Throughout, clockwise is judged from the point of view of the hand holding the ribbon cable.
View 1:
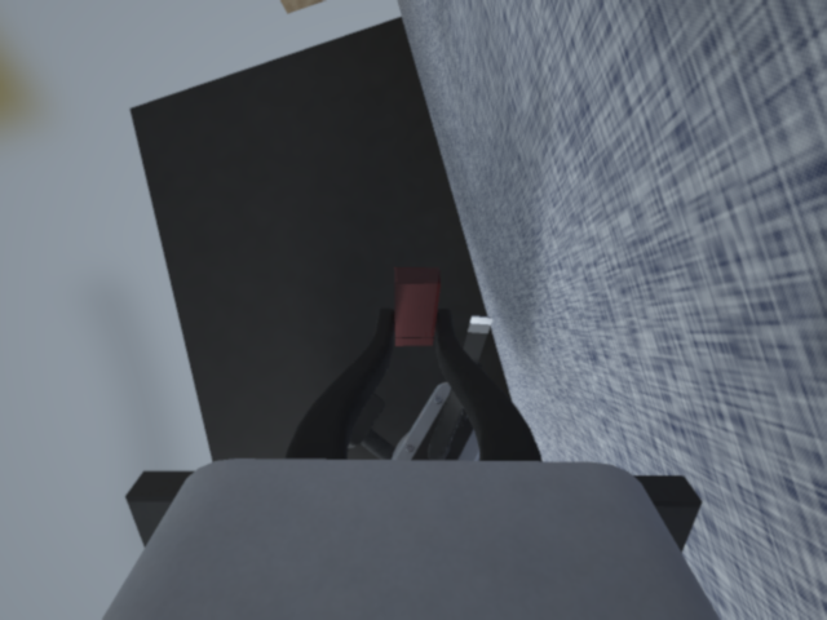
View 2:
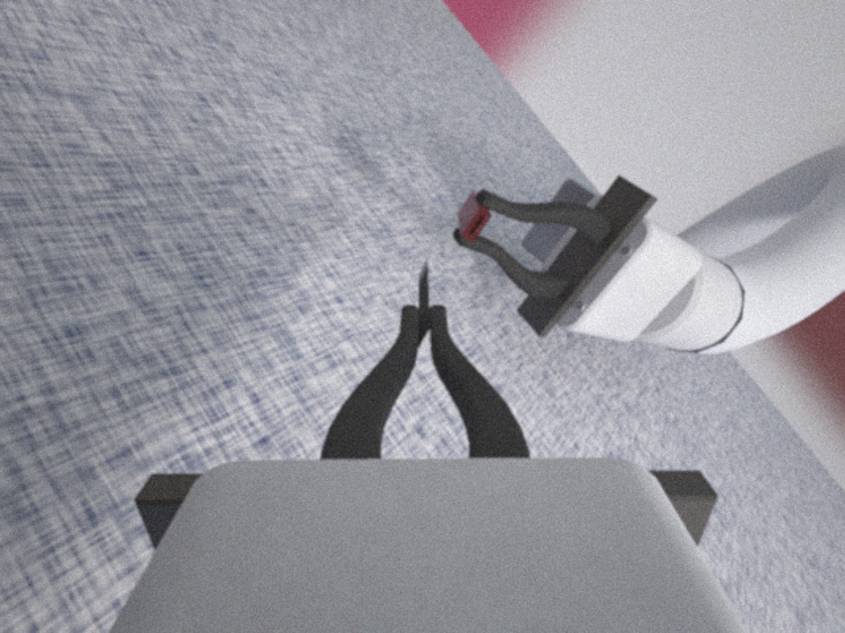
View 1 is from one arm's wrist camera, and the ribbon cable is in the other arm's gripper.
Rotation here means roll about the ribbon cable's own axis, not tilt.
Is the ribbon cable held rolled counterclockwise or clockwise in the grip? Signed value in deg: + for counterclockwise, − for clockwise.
-27
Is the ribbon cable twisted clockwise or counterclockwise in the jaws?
clockwise
